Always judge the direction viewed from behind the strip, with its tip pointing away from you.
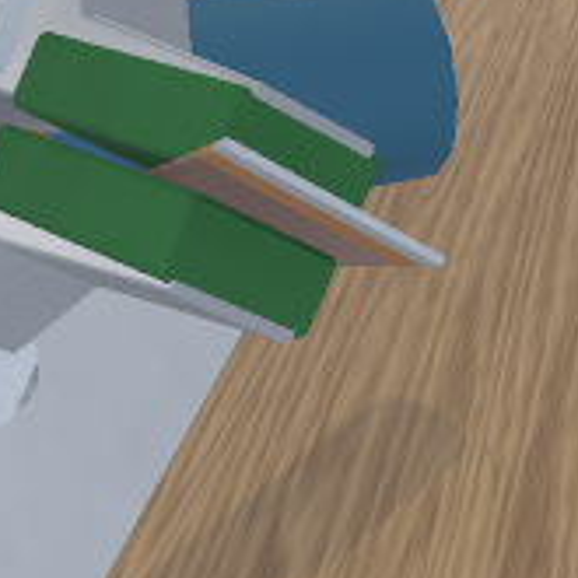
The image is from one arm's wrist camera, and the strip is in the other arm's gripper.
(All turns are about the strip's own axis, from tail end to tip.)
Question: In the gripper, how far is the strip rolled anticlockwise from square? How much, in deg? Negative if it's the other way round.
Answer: 4
